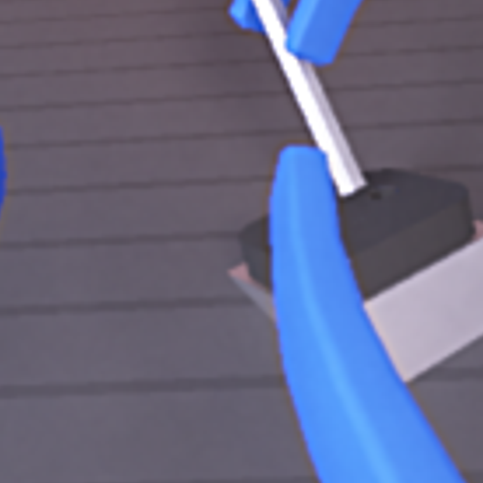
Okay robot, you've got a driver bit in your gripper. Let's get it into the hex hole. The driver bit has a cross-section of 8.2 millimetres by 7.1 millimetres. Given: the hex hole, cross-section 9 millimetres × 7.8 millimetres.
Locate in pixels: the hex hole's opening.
x=381, y=192
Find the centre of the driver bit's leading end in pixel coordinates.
x=354, y=191
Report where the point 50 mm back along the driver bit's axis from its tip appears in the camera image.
x=285, y=38
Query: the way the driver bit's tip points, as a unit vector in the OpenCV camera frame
[0.40, 0.91, -0.11]
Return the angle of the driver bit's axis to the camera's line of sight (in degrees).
89.1°
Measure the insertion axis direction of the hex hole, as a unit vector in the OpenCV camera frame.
[0.25, 0.93, 0.25]
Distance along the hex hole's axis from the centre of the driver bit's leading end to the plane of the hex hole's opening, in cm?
0.2 cm
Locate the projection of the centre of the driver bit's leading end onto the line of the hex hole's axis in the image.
x=379, y=185
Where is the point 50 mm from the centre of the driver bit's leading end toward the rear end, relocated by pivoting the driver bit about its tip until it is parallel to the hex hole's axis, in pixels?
x=315, y=26
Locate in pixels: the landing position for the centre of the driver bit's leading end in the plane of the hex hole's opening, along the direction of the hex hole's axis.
x=356, y=198
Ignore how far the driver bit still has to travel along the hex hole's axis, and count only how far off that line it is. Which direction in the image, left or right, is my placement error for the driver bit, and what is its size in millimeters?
Left, 8 mm
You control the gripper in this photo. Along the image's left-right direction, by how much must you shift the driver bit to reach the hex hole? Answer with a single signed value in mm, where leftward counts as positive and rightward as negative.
-8 mm
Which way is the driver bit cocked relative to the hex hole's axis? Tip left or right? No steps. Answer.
right
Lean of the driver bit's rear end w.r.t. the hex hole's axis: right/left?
left
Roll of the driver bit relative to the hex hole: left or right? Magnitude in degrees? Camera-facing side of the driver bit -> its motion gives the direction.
Hard to tell from this view: somewhere between 8.0° left and 49.0° right. A closer look or another angle would help.
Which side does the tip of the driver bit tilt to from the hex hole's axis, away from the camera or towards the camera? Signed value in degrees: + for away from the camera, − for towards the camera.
-19.2
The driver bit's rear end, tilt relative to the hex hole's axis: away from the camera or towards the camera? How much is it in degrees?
away, 19.2°
